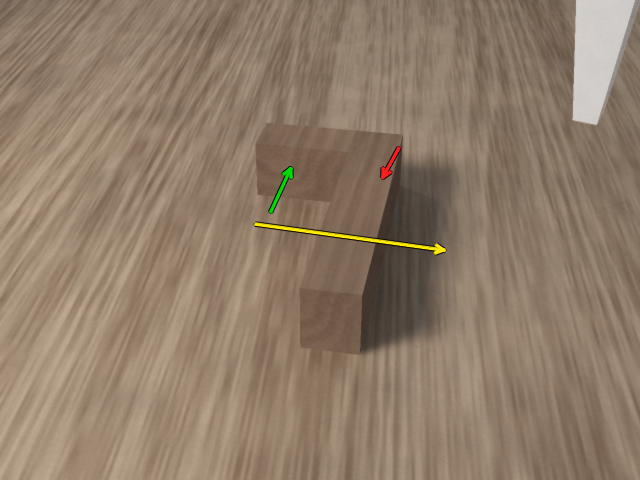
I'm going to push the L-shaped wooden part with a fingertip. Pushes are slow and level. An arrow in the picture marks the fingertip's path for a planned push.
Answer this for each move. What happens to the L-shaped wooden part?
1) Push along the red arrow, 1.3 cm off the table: It slides along with almost no turn.
